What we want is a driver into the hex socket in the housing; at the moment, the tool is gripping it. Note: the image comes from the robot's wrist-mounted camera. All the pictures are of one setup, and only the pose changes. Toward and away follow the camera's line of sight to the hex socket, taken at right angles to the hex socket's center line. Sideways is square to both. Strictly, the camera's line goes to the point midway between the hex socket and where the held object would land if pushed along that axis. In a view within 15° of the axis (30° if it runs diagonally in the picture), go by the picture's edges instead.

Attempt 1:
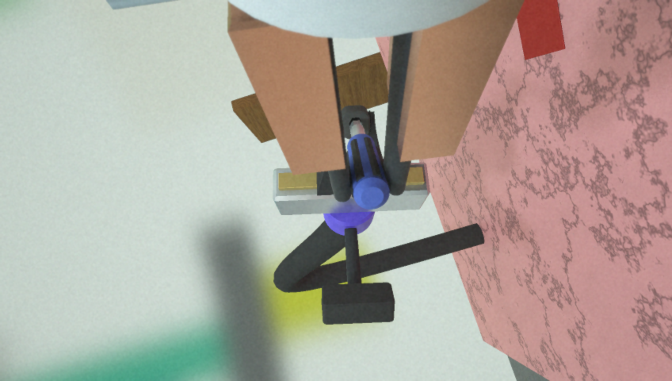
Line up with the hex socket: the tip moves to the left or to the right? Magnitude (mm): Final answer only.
0.0 mm
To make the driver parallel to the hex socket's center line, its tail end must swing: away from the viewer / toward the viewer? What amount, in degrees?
0 degrees
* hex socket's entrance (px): [355, 123]
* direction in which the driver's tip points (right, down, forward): [-0.02, -0.48, 0.88]

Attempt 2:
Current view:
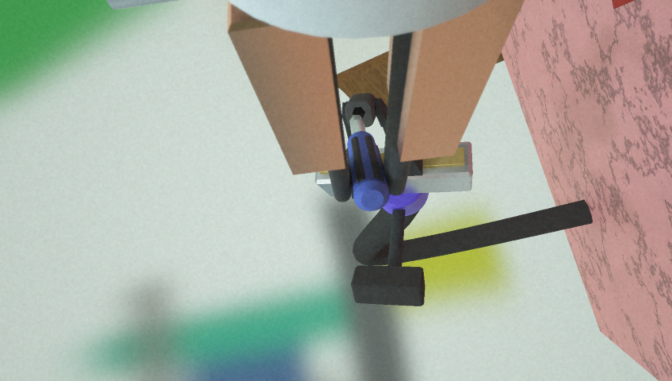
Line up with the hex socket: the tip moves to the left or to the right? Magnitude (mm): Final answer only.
left, 0.9 mm
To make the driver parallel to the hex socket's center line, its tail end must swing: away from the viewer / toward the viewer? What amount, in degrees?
away, 9 degrees
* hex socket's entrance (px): [358, 112]
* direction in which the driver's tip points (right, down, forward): [-0.02, -0.52, 0.85]
